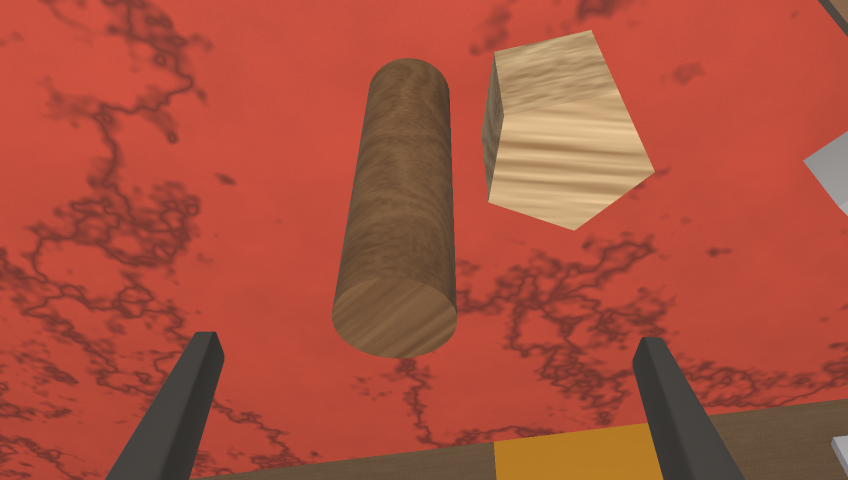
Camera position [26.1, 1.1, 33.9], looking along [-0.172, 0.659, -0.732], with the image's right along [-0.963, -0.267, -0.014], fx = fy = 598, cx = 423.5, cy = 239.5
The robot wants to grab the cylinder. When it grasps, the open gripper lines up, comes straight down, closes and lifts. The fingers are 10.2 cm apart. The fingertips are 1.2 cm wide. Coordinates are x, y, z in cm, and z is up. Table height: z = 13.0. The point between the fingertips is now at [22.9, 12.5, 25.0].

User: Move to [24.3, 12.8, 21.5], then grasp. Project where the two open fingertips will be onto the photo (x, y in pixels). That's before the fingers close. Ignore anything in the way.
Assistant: [203, 242] and [559, 246]

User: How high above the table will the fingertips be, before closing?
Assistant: 8.5 cm

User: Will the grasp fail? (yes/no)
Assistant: no
